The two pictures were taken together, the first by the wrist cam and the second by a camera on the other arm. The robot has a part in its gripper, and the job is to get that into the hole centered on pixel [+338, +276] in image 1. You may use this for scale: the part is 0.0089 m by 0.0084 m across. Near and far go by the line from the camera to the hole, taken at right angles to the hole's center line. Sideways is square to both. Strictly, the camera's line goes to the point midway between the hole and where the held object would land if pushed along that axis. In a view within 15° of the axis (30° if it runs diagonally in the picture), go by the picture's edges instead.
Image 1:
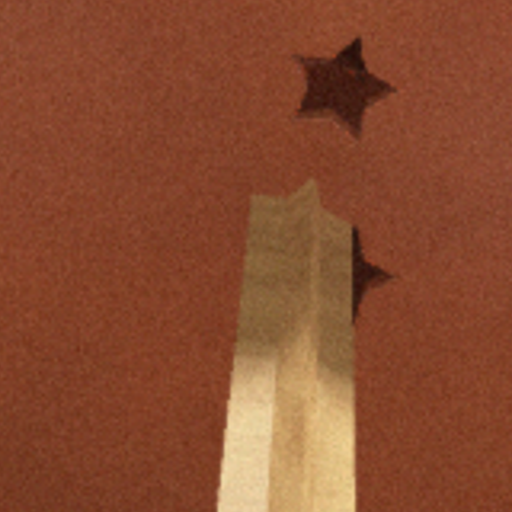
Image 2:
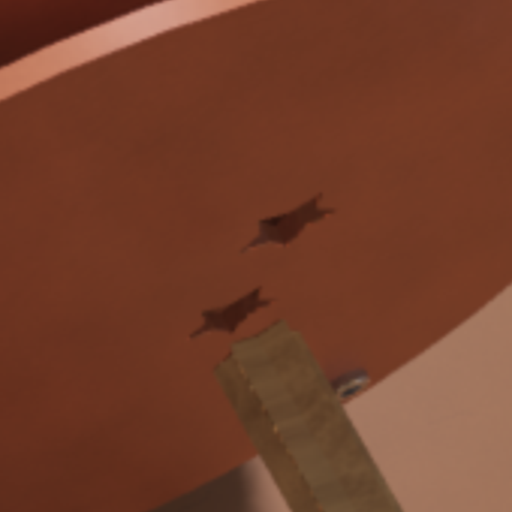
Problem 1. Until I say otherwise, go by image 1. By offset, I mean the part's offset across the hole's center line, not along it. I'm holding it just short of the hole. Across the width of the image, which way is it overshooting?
To the left.

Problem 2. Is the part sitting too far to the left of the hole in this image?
Yes

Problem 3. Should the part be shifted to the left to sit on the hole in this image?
No

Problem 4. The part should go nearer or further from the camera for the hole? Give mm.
Further, 7.4 mm.

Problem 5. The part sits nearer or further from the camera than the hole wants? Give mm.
Nearer, 7.4 mm.

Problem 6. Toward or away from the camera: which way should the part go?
Away from the camera

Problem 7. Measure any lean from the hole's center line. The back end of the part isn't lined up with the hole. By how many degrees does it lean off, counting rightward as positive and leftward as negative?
+2°

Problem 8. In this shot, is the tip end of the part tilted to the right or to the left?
It's tilted to the left.

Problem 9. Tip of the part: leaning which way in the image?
Left
